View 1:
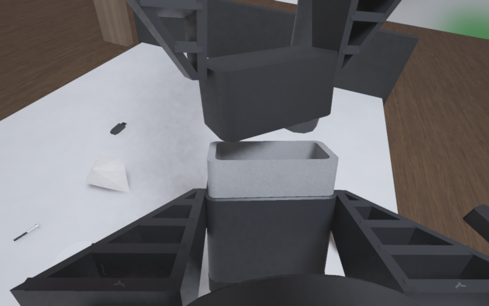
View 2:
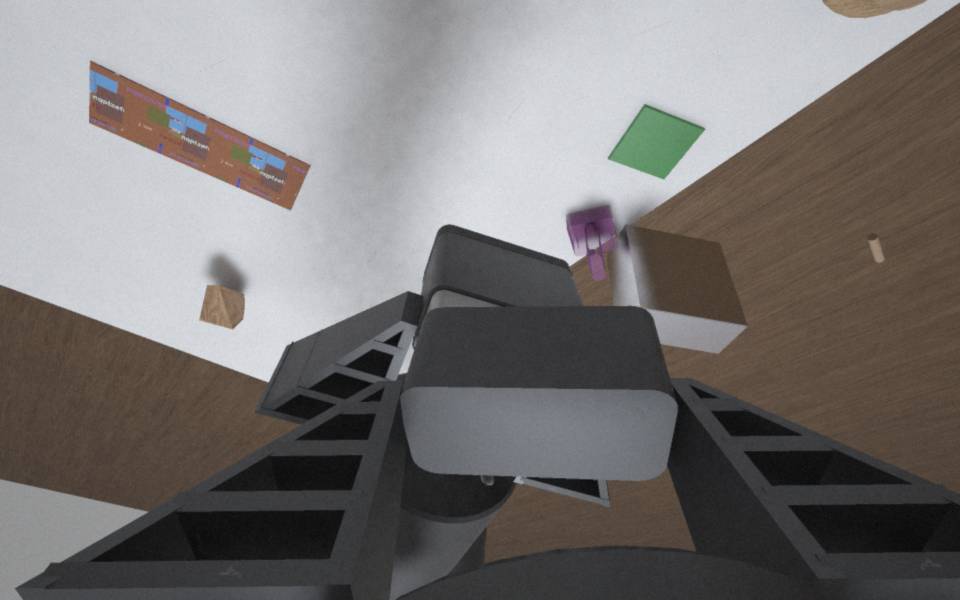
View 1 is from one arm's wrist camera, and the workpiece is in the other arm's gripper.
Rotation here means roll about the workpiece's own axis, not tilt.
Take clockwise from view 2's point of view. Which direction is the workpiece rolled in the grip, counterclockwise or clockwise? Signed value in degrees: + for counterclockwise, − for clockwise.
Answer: 5

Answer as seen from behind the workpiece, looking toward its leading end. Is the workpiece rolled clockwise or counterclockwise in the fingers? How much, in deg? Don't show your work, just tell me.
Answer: Counterclockwise, 5°

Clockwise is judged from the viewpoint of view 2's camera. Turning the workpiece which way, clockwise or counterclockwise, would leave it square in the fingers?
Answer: Clockwise
